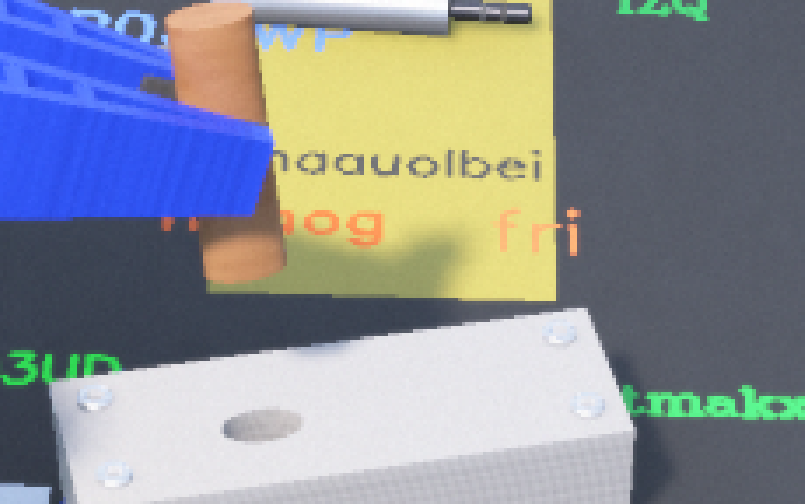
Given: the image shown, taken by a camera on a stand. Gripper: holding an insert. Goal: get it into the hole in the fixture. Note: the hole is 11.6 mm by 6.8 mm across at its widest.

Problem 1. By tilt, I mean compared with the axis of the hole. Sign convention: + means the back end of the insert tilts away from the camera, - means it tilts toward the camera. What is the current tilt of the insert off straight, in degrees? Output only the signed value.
+7
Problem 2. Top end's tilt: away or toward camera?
away
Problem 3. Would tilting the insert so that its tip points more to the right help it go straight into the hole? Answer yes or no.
no
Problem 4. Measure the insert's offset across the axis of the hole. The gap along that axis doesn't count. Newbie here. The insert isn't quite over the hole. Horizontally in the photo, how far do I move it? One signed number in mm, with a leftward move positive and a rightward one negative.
-1 mm
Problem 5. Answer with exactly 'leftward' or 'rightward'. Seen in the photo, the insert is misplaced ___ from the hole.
leftward
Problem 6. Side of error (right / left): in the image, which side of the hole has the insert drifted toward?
Left
